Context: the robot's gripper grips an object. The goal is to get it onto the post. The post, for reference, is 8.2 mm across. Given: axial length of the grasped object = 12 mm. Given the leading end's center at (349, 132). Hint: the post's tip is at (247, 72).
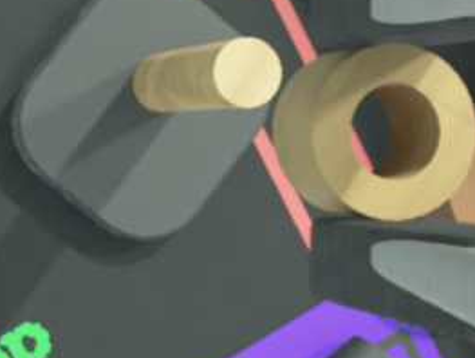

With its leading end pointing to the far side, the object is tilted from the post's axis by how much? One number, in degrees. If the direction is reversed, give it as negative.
0
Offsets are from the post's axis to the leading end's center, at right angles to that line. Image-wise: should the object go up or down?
Up
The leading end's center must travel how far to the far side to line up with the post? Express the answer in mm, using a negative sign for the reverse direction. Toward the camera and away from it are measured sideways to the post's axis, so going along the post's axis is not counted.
0.9
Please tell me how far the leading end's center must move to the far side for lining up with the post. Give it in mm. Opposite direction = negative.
0.9
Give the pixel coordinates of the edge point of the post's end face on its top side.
(245, 37)
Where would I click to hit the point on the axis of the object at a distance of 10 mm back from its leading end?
(388, 131)
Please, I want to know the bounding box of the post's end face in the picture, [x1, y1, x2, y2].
[214, 37, 280, 107]
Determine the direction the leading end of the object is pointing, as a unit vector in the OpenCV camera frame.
[-0.29, 0.01, 0.96]
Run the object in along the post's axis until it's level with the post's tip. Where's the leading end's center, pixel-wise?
(244, 132)
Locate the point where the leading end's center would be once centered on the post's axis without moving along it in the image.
(353, 59)
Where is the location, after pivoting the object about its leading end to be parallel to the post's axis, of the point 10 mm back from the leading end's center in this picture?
(388, 132)
